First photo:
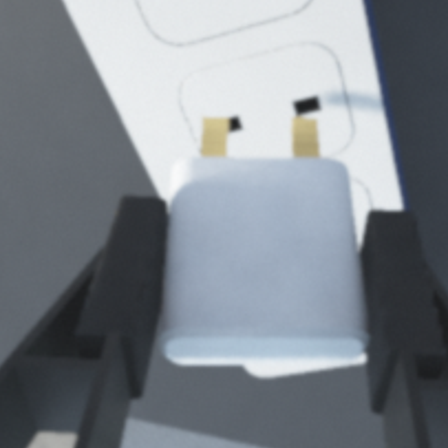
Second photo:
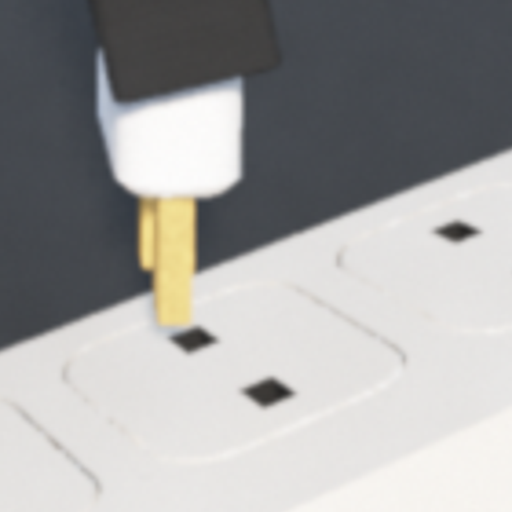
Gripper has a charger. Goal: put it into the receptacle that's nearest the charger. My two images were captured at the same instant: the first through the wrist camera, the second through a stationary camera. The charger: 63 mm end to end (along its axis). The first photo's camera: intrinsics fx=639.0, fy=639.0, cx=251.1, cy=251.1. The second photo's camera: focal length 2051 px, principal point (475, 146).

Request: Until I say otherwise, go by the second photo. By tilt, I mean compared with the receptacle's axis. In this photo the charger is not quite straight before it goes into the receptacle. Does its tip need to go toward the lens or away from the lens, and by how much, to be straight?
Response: Away from the lens, 4°
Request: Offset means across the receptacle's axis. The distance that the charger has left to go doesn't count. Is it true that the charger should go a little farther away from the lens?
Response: Yes
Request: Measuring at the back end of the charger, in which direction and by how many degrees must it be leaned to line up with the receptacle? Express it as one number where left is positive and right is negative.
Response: +13°
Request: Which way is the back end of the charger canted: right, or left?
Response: It's canted right.
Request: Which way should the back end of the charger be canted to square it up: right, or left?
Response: It should be canted left.
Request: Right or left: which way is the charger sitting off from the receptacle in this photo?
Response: left
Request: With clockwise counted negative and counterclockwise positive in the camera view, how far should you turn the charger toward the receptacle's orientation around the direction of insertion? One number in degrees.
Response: +19°
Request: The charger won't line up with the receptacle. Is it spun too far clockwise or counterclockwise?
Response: It's spun 19° too far clockwise.
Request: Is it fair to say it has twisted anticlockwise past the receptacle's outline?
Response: No
